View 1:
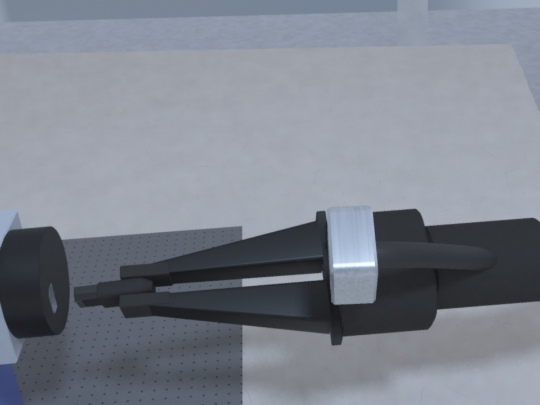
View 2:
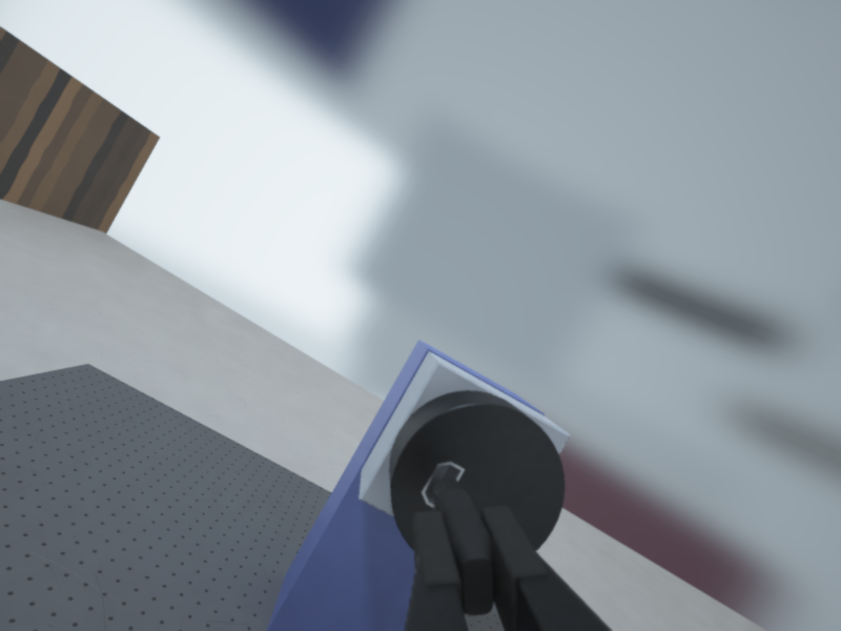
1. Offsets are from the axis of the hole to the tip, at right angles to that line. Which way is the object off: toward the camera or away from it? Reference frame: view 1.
Toward the camera, 1 mm.

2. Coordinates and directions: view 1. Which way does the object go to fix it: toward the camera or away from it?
Away from the camera, 1 mm.

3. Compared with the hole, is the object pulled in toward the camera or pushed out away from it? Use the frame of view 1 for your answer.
Pulled in
